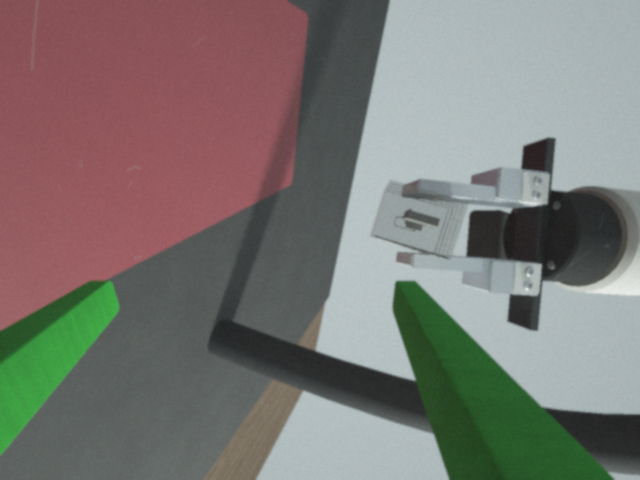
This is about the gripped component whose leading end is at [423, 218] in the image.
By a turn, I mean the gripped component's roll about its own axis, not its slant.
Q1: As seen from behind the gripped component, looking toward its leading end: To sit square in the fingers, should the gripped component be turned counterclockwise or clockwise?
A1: clockwise
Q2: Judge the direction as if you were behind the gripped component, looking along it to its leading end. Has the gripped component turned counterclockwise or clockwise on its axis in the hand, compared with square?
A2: counterclockwise
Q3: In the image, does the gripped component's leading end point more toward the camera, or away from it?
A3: toward
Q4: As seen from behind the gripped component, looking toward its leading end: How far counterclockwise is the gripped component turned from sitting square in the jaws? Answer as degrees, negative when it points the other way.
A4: 12
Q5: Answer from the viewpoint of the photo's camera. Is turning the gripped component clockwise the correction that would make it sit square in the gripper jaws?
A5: no
